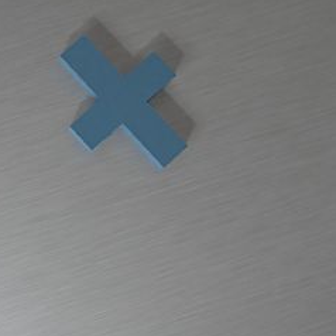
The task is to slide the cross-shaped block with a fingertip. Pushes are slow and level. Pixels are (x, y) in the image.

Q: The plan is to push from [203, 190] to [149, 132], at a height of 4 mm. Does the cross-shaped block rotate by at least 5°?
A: No.
